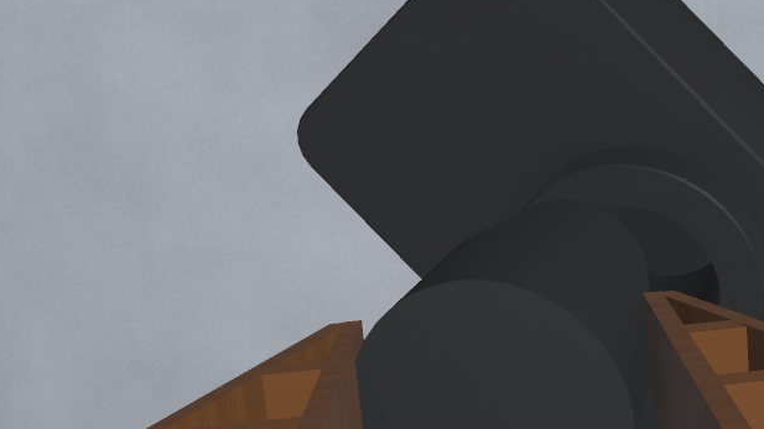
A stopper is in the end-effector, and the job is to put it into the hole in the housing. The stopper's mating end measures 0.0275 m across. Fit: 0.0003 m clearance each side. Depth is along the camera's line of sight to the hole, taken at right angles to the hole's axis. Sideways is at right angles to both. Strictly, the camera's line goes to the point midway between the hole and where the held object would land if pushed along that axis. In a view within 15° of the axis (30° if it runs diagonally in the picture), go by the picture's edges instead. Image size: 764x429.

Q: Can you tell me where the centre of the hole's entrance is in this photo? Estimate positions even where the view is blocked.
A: [627, 293]

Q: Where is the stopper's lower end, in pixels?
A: [570, 275]

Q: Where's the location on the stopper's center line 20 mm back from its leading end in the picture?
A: [534, 338]

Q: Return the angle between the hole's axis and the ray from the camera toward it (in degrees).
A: 26.1

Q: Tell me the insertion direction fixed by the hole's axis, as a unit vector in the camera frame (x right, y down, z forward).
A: [0.24, -0.23, 0.94]

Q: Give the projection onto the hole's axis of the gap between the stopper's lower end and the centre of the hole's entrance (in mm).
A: 24

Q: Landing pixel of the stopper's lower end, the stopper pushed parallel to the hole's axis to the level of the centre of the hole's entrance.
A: [603, 211]

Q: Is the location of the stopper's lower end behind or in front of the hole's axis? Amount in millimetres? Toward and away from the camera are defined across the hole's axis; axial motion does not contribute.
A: 11 mm in front

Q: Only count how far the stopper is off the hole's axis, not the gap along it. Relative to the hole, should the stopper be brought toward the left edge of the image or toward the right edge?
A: It should be brought toward the right edge.

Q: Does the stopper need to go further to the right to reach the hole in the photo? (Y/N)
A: Y

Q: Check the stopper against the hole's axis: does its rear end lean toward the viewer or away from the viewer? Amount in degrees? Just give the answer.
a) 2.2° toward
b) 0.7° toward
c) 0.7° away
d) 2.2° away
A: a

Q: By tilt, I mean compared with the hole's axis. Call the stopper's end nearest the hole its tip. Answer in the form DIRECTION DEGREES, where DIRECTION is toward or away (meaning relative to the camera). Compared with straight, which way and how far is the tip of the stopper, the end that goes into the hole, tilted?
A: away 2.2
